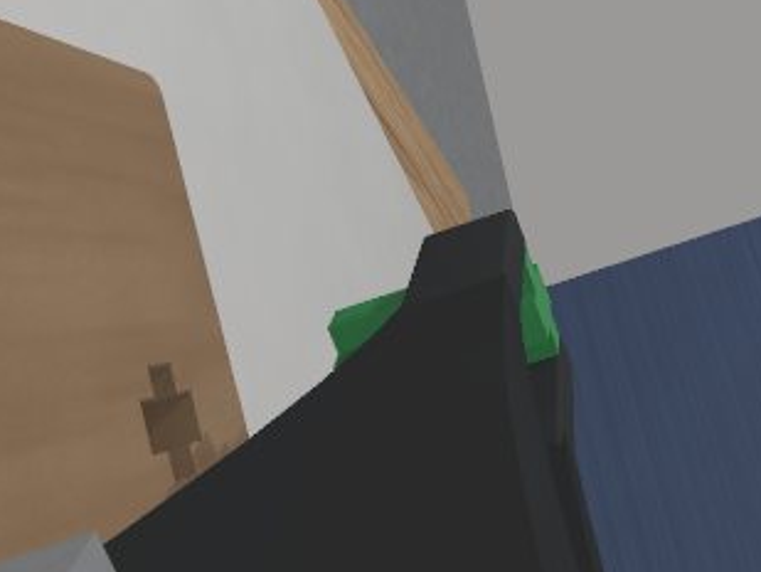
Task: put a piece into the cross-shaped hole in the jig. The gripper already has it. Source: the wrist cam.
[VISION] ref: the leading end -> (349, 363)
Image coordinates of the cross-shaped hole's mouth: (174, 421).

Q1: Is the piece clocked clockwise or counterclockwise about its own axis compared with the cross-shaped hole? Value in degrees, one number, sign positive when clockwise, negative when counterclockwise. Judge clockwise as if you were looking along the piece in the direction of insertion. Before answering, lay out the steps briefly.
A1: Across its leading end, its midline runs from (331, 319) to (367, 406)
Matched to the cross-shaped hole, that would run from (336, 315) to (363, 412)
So it's rolled about 23° counterclockwise
Answer: -23
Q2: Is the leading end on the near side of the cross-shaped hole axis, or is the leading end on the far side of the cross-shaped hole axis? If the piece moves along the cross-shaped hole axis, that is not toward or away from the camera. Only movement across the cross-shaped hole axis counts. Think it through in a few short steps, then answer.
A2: Leading end at (349, 363), cross-shaped hole at (174, 421)
Gap along the axis ≈ 22.3 mm
Pushed straight in, it lands at (214, 407)
Its miss has a component of 42.6 px to the far side
Scale that way ≈ 3.06 px/mm
Offset = 42.6 / 3.06 = 13.9 mm
Answer: Far side
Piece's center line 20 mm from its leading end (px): (473, 323)
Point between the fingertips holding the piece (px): (498, 304)
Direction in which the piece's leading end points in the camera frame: [-0.94, 0.32, 0.07]
